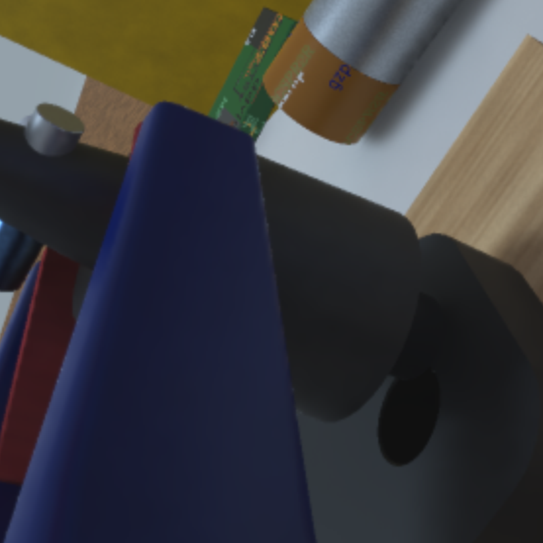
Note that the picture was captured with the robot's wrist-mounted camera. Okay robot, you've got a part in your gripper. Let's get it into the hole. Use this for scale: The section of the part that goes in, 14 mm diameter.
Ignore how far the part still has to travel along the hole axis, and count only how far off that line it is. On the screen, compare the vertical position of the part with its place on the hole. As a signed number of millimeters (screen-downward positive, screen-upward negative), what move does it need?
+11.3 mm
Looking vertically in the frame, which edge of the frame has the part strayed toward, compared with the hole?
The top edge
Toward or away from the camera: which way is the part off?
Away from the camera
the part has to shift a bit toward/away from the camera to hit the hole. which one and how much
toward, 3.9 mm
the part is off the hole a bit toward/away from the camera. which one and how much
away, 3.9 mm
